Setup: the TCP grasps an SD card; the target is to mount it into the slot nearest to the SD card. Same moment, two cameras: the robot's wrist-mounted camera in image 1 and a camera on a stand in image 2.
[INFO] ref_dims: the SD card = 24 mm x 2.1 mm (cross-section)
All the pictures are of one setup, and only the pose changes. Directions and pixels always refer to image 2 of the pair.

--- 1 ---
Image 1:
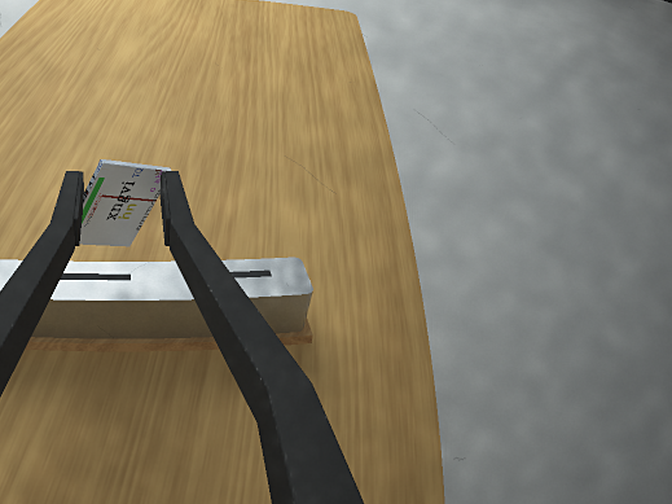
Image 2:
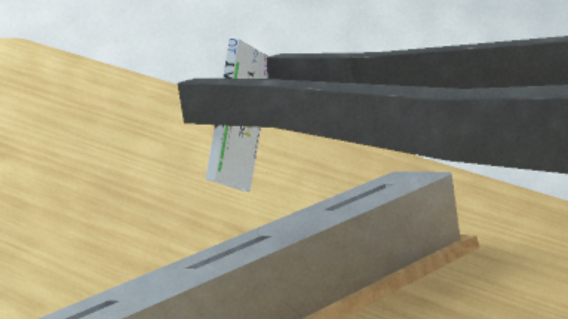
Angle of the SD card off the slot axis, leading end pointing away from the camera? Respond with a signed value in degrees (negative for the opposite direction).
-15.3
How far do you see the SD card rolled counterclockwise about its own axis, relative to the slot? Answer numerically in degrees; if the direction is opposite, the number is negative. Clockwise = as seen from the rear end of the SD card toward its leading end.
23.0
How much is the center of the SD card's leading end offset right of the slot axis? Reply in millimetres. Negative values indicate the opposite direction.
2
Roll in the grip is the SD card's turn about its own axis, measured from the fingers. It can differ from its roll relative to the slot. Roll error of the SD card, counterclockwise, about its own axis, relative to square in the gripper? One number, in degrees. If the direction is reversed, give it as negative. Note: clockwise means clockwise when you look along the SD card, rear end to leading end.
22.3
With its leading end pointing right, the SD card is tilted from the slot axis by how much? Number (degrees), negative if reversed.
-18.2
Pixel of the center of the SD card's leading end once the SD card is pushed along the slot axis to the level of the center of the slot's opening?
(239, 250)

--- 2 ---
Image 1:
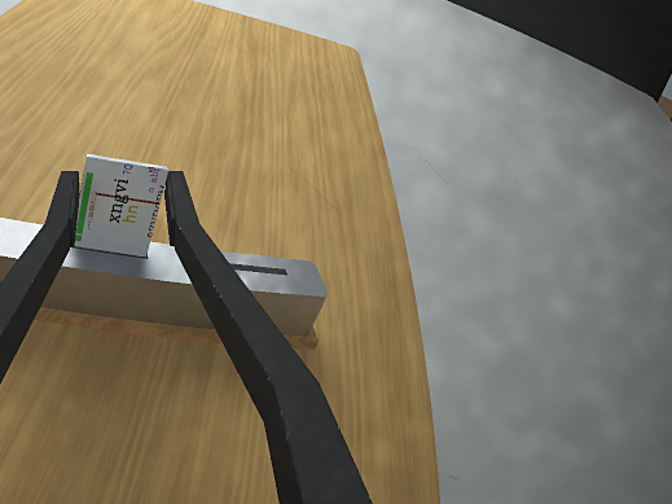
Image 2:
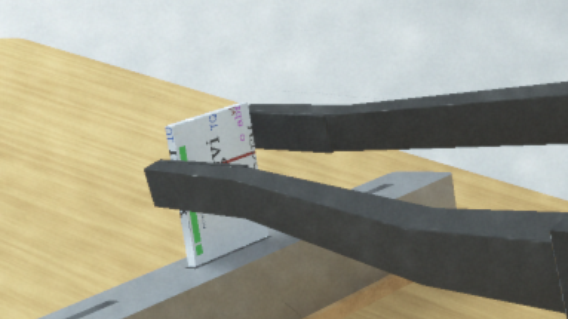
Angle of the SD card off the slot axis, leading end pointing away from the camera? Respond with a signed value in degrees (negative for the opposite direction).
0.0
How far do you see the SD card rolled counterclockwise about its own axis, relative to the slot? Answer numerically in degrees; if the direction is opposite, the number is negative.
0.0
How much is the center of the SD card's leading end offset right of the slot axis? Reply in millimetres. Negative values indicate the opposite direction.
0
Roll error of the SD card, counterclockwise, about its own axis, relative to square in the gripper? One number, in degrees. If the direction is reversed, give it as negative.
0.2
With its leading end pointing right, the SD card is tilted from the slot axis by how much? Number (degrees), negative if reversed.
-0.1
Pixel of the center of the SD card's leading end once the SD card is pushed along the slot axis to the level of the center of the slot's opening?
(230, 251)
